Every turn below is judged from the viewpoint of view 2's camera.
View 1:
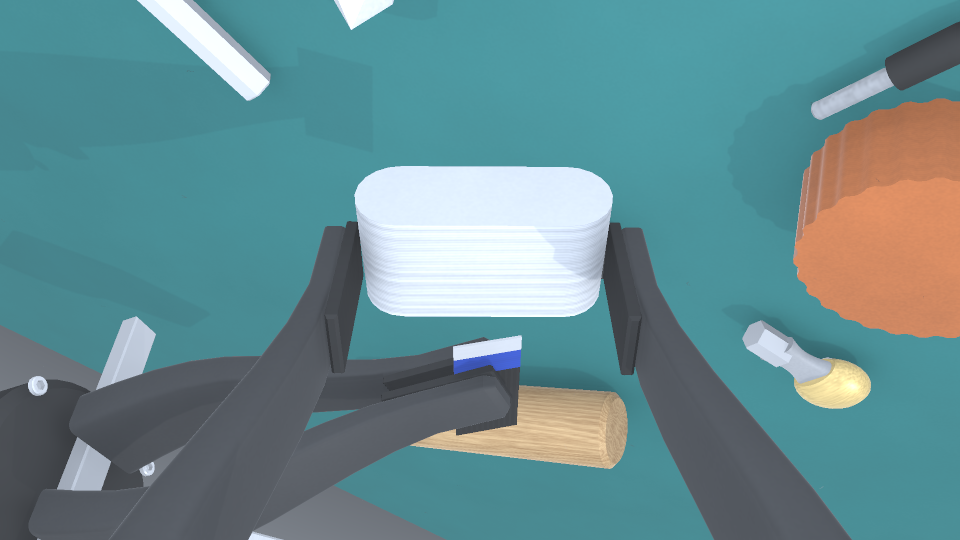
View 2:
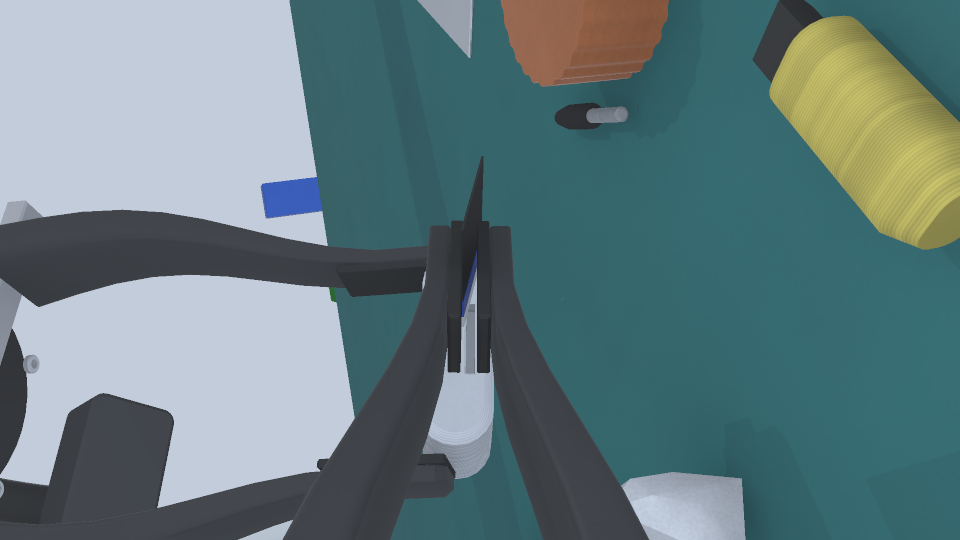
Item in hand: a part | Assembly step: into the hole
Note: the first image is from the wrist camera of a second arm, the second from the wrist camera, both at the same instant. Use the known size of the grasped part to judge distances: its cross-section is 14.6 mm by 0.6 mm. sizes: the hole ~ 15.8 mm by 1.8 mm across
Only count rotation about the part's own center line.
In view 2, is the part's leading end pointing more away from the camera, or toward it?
away

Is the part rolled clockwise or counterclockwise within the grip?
clockwise
